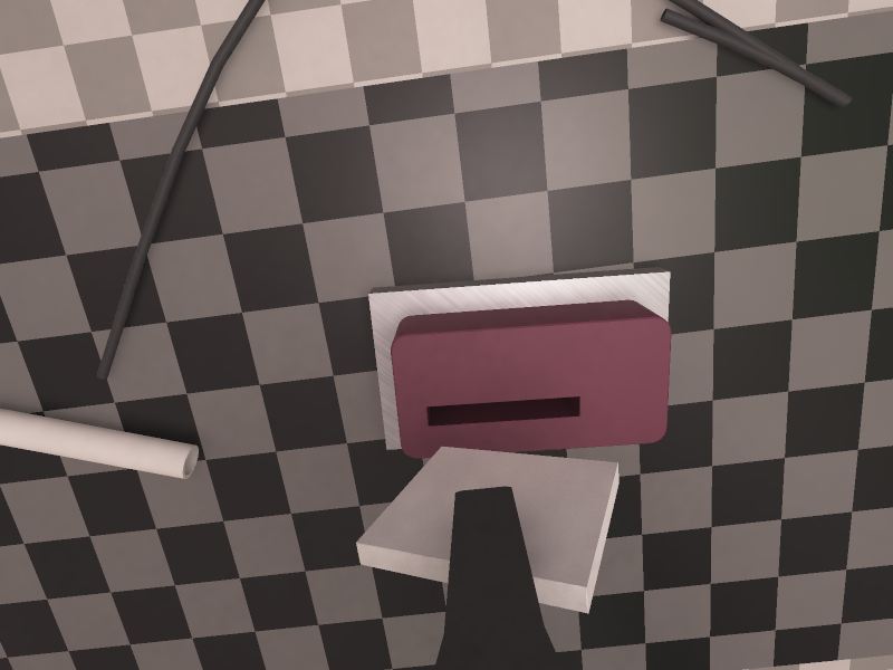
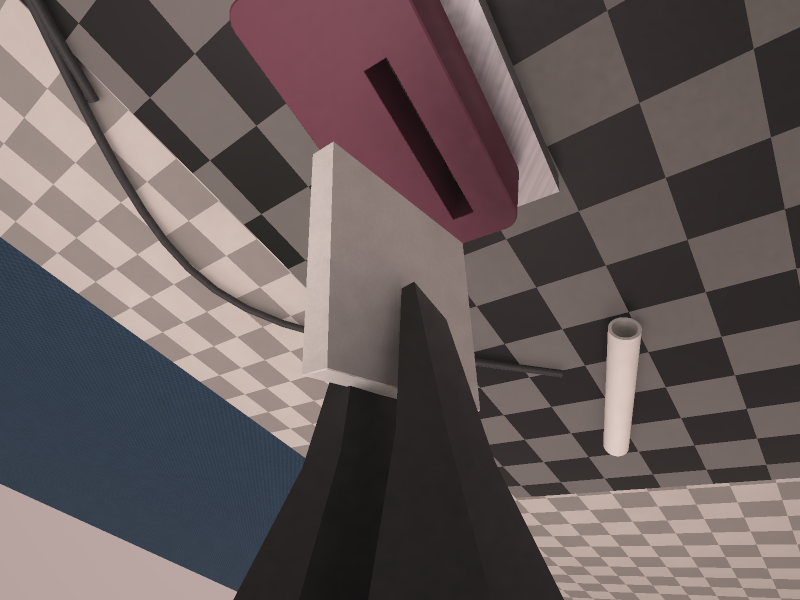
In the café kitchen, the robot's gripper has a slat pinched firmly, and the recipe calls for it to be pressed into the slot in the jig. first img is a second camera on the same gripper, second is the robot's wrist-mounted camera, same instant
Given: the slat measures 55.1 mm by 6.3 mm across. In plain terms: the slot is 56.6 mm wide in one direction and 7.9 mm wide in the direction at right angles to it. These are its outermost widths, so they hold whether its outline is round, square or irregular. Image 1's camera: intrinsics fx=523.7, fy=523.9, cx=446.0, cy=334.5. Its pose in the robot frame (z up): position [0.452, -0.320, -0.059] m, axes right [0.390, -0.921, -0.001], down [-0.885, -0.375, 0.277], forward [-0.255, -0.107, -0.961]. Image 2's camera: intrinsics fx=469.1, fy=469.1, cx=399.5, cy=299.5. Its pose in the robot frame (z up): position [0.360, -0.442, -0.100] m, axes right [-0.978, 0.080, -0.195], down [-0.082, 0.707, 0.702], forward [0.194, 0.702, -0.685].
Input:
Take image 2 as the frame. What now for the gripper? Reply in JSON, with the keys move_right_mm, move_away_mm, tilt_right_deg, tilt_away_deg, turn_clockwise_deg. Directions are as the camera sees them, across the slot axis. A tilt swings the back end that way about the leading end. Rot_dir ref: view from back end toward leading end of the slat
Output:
{"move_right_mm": 1.4, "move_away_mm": 2.3, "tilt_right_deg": -18, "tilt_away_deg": -17, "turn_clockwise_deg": 3}
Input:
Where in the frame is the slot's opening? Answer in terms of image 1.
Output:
(503, 411)
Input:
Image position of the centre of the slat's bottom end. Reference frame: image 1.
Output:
(524, 462)
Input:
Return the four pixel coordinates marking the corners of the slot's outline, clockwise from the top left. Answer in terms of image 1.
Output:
(426, 407), (580, 396), (580, 416), (428, 426)
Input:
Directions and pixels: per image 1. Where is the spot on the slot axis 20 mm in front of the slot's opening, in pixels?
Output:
(509, 436)
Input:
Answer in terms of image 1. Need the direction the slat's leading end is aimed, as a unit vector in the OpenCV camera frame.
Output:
[0.41, -0.28, 0.87]
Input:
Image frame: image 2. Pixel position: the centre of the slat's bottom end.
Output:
(399, 204)
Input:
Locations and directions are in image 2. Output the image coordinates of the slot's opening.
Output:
(423, 148)
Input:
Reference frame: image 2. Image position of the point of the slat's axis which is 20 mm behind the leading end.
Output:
(402, 272)
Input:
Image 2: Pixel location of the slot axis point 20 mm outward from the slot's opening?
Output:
(412, 181)
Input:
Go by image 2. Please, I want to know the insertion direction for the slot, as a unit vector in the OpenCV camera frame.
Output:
[0.19, -0.70, 0.69]
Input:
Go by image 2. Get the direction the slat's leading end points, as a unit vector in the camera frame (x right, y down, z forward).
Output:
[-0.04, -0.91, 0.41]
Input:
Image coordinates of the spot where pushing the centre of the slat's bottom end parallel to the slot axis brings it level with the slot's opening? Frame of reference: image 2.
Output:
(421, 140)
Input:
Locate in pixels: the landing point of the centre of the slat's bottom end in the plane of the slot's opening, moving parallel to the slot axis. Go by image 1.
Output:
(510, 413)
